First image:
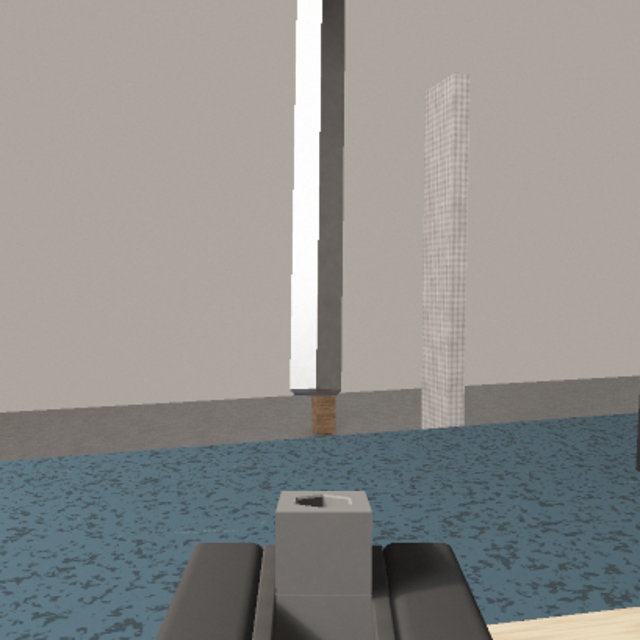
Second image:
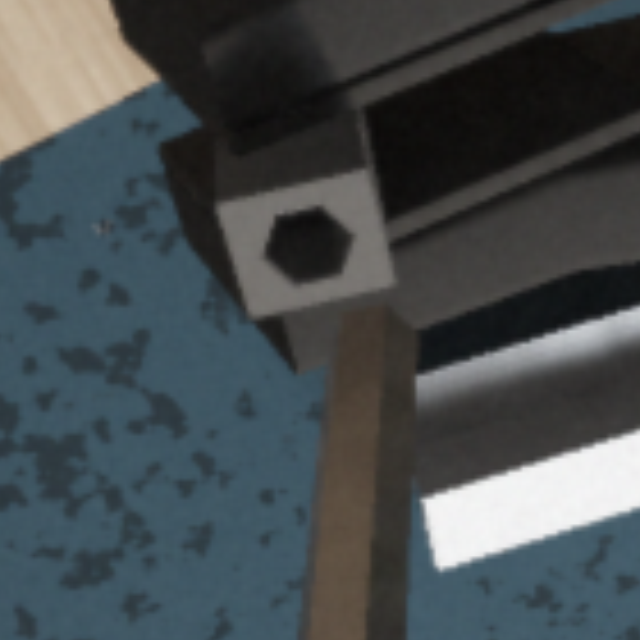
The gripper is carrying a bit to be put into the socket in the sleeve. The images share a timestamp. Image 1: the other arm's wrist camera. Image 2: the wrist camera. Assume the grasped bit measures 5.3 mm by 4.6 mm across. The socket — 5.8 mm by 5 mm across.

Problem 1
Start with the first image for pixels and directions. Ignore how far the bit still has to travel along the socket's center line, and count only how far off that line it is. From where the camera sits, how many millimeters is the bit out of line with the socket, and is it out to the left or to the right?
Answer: 0.8 mm, to the left

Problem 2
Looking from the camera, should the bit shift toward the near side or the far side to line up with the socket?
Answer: Far side

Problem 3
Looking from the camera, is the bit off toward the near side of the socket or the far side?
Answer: Near side

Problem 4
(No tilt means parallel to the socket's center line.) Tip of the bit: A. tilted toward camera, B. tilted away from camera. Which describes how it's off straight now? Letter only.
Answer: A

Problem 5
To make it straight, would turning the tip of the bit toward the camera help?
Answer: No
